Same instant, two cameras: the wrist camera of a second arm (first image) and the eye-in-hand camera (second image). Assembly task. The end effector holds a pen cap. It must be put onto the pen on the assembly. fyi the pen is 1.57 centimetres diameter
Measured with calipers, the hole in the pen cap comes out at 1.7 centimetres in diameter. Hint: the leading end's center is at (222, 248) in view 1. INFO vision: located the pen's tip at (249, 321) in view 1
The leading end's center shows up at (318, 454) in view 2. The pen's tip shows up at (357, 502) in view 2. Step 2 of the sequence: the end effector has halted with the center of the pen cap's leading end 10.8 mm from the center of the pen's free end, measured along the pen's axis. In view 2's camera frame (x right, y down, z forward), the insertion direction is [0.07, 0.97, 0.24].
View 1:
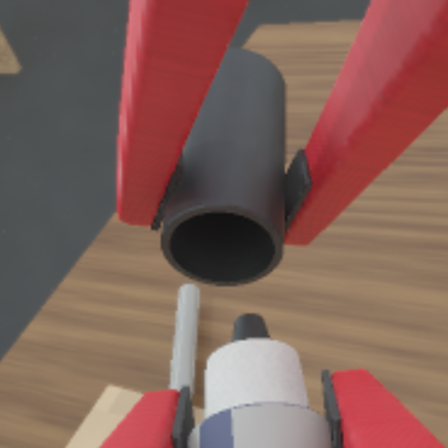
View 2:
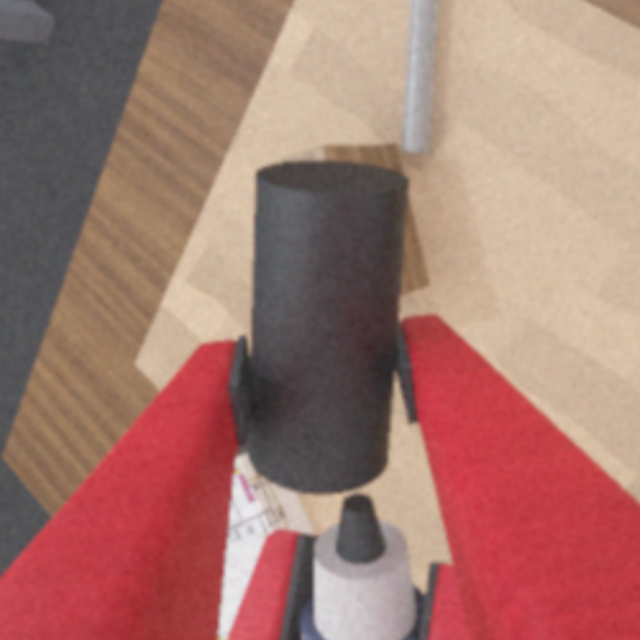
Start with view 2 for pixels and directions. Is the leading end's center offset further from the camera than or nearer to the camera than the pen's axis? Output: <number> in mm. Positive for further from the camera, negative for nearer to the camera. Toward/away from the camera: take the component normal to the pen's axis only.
-3.7

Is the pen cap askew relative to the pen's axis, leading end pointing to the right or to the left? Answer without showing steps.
left

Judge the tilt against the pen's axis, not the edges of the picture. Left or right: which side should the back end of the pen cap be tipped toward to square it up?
Left

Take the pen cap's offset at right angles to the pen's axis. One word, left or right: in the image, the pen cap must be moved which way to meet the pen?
right
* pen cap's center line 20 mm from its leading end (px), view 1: (229, 163)
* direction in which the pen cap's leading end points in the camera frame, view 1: [-0.02, 0.77, -0.64]
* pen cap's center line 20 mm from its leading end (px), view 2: (325, 321)
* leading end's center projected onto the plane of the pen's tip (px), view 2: (324, 520)
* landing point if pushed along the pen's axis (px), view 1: (226, 304)
